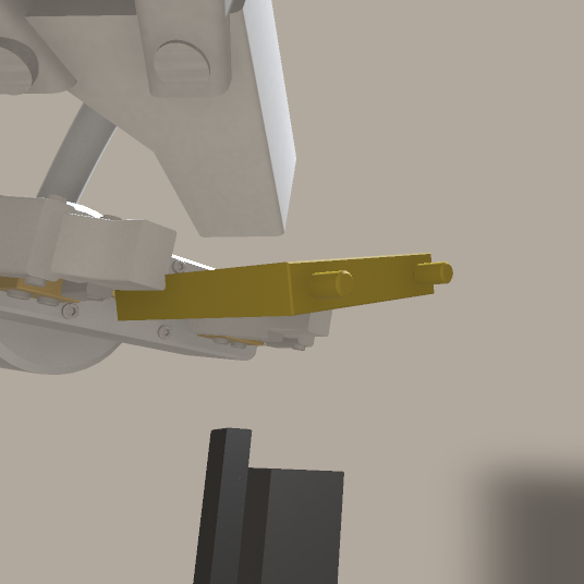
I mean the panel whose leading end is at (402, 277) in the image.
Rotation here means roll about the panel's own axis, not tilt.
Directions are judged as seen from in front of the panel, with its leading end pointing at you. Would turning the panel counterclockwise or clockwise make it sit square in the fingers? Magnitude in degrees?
Clockwise, 19 degrees
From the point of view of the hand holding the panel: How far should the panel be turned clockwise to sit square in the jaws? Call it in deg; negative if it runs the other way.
-19
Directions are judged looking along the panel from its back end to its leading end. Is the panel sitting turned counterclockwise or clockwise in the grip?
Clockwise
